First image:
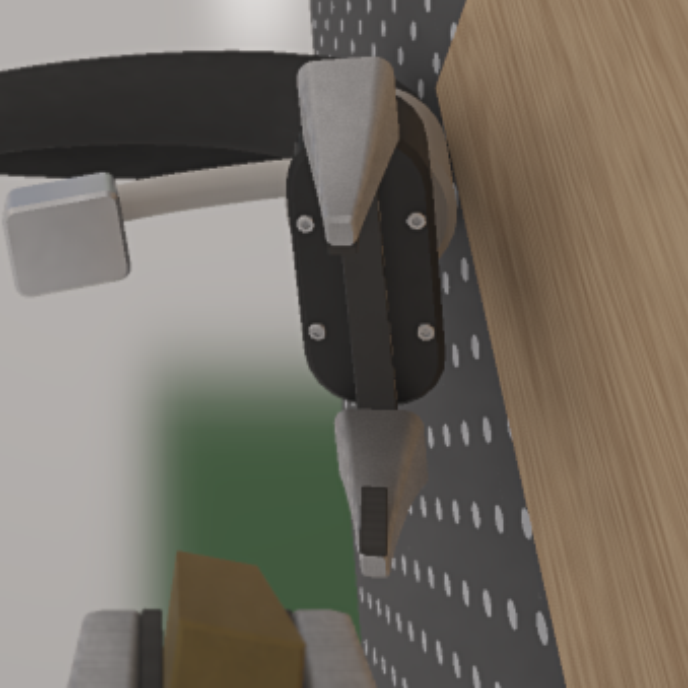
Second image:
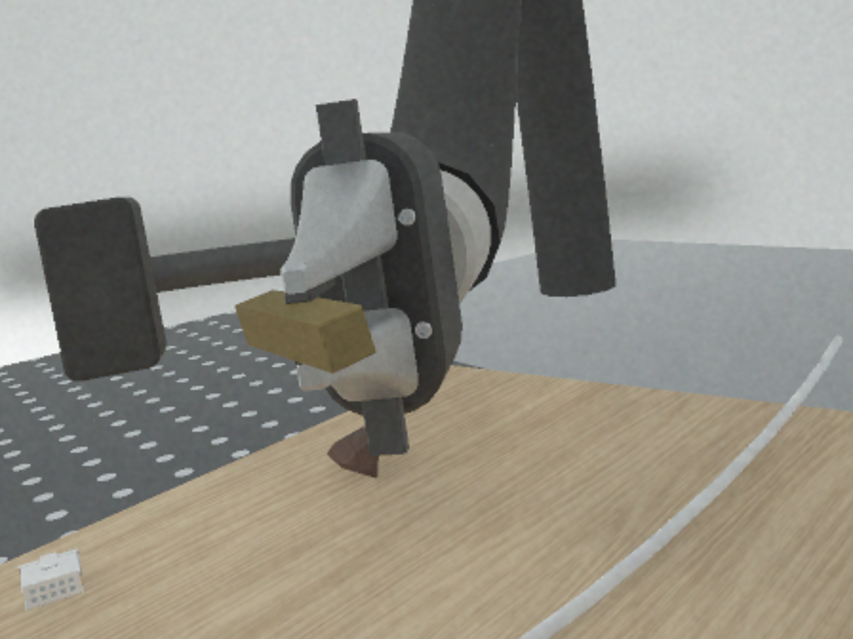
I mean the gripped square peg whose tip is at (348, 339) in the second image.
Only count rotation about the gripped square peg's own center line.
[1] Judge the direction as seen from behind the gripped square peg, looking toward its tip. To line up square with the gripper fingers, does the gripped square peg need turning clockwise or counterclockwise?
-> counterclockwise
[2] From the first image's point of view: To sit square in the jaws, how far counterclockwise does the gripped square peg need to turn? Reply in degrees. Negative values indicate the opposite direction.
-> 9.6
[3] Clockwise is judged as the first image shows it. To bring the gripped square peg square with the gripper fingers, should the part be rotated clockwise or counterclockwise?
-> counterclockwise
